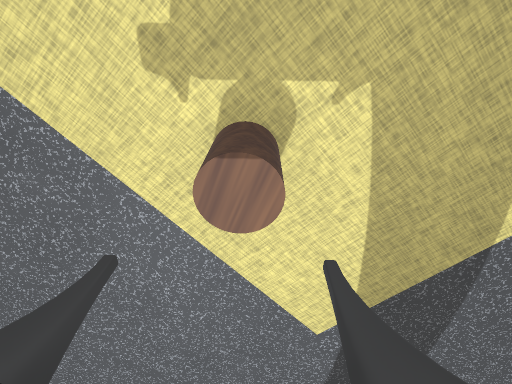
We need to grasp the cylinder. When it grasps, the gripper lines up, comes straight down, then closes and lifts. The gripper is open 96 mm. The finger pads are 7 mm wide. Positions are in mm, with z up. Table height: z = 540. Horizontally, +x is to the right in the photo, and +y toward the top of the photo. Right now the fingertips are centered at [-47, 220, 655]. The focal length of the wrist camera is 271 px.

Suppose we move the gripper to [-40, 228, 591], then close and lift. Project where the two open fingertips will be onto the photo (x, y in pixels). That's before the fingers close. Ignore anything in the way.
[171, 182] and [317, 185]

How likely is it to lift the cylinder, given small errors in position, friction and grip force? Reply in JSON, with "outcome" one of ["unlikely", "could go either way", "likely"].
{"outcome": "likely"}
